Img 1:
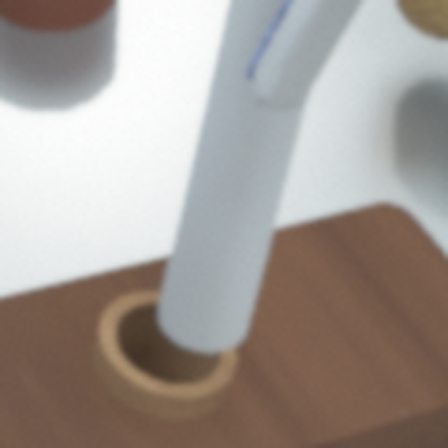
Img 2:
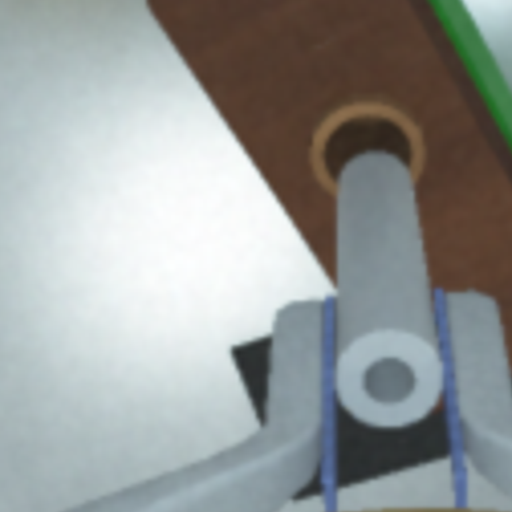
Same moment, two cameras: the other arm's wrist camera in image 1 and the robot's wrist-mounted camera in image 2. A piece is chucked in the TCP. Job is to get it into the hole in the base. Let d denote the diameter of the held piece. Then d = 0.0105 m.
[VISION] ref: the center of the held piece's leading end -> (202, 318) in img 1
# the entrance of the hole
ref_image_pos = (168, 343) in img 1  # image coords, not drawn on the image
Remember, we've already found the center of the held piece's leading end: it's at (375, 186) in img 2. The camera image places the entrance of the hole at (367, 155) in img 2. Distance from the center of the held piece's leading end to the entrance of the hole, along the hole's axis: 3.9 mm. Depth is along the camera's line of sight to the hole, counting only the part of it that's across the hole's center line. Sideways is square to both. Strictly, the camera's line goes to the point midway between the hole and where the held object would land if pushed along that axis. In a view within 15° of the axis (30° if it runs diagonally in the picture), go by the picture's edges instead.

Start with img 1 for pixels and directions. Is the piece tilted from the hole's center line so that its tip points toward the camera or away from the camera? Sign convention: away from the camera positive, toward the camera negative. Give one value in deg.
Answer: 2
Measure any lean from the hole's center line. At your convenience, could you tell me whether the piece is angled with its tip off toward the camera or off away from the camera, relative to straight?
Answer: Away
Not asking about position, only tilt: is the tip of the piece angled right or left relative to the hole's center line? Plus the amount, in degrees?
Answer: right, 6°
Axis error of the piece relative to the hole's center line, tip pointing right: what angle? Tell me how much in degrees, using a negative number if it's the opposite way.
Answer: 6
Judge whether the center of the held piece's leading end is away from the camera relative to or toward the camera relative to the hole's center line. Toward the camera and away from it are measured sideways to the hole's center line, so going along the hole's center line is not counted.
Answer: away
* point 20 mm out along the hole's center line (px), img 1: (217, 222)
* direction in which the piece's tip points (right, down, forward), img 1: [-0.09, 0.73, 0.68]
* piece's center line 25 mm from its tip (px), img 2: (380, 257)
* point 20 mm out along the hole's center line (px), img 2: (371, 221)
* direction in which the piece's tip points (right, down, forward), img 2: [0.02, -0.31, 0.95]
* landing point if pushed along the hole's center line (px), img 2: (374, 174)
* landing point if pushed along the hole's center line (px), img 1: (193, 341)
